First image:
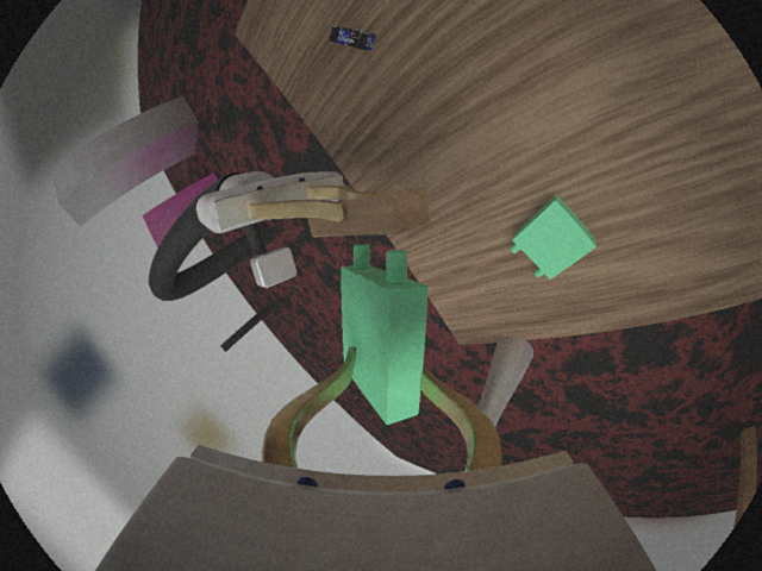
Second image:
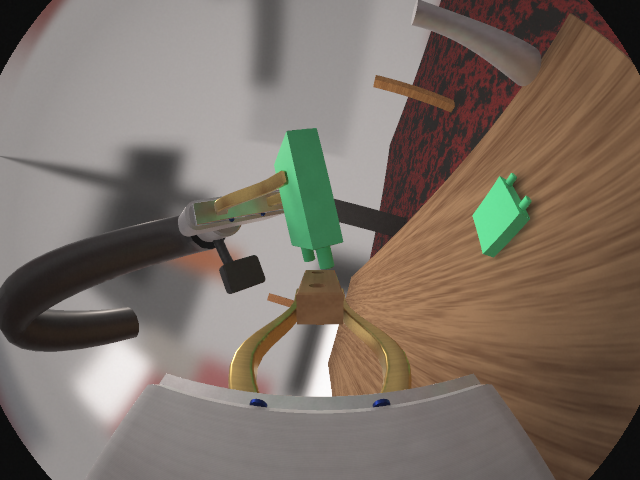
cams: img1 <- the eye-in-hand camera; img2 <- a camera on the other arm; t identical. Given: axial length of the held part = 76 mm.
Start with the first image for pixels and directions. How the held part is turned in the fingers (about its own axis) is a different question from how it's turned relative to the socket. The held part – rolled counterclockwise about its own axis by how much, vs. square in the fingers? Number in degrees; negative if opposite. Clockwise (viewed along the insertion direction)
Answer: -27
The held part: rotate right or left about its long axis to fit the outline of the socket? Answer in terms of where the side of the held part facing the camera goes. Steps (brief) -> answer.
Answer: Across its tip, its midline runs from [368, 247] to [384, 246]
Matched to the socket, that would run from [370, 247] to [383, 246]
So it's rolled about 18° left
Final answer: right
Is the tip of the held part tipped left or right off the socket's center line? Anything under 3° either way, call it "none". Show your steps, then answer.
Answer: Tip at [376, 247]
50 mm back along its center line: [376, 346]
If it were straight, that would be at [394, 339]
The difference has a component of 19.3 px left
At about 1.94 px/mm, that's 19.3 / 1.94 = 9.9 mm
Its rear end leans asin(9.9 / 50) = 11° that way, so its tip points right
Final answer: right
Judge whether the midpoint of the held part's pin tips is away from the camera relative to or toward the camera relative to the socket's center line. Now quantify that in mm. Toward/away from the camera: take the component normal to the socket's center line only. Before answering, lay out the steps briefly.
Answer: The first image: tip at [376, 247], socket at [363, 231]
The second image: tip at [317, 263], socket at [317, 278]
Let g be the gap along the axis, d the offset away from the first image's camera, and s the offset to the right in the first image
s ≈ 4.7 mm
In the first image it looks 8.3 mm out along the axis: 0.99 g - 0.13 d = 8.3
In the second image it looks 0.1 mm across the axis (right is positive): 0.63 d + 0.78 s = 0.1
Solving: g = 7.6 mm, d = -5.7 mm
Final answer: toward, 5.7 mm
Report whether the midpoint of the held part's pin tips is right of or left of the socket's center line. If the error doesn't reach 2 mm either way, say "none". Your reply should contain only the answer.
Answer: right
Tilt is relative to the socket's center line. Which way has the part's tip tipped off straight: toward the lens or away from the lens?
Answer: Away from the lens, by 6°.
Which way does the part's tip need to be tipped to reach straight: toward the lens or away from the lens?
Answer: Toward the lens, by 6°.
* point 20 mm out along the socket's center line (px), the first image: [371, 270]
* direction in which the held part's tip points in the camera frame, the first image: [0.01, -0.97, -0.22]
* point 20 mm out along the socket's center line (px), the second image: [317, 245]
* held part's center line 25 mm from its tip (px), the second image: [308, 225]
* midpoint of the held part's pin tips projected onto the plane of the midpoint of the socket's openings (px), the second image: [317, 275]
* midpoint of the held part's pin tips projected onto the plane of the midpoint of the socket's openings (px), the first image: [373, 230]
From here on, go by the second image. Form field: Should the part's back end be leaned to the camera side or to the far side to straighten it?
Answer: The back end should be leaned 3° to the far side.
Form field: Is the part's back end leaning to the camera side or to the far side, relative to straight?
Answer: The back end leans 3° to the camera side.
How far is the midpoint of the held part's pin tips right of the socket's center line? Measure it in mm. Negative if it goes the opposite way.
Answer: 0.1
